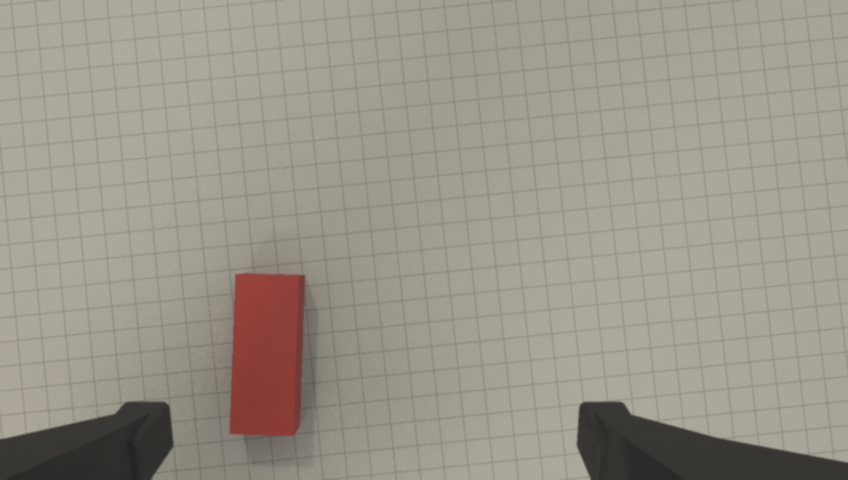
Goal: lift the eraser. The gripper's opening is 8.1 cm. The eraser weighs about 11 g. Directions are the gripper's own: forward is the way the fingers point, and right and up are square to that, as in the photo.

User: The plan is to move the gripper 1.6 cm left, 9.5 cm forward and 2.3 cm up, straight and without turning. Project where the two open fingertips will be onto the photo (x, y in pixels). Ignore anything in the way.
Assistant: (225, 215) and (467, 215)

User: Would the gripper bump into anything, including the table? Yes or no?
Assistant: No
